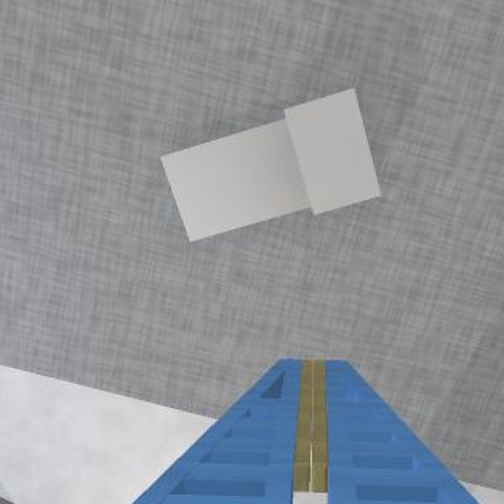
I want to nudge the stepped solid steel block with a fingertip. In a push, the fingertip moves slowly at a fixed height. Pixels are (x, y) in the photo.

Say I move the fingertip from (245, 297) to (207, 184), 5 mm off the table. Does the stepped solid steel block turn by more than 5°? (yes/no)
yes
